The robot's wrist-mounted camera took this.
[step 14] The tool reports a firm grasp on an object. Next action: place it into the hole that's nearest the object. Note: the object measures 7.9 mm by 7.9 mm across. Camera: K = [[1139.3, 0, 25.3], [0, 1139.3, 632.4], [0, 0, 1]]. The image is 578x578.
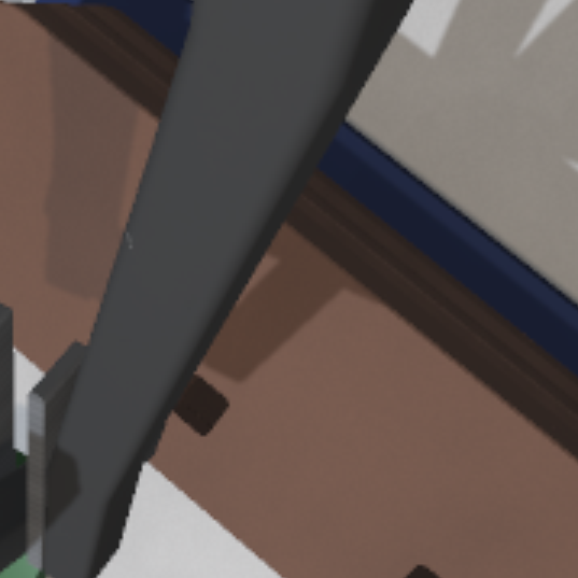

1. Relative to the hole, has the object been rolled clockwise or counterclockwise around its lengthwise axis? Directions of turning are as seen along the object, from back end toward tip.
Counterclockwise
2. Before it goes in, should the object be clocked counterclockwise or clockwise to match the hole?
clockwise
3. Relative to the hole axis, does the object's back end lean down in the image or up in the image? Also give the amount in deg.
0°
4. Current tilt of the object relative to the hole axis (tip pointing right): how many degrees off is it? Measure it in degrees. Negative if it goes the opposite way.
0
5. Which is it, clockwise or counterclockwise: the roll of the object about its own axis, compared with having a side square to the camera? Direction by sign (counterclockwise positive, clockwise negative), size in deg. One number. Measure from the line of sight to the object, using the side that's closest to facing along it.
32
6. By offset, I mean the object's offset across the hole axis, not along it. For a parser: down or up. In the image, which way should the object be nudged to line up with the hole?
down
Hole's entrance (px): (199, 405)
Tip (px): (138, 429)
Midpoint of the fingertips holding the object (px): (21, 524)
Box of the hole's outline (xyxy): [168, 371, 232, 438]
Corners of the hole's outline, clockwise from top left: (194, 371), (232, 402), (204, 438), (168, 408)
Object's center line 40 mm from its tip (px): (15, 514)
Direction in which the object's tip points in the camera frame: [0.48, -0.42, 0.77]
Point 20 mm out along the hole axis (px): (153, 437)
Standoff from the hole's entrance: 20.3 mm
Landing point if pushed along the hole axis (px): (186, 397)
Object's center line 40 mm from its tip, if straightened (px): (13, 511)
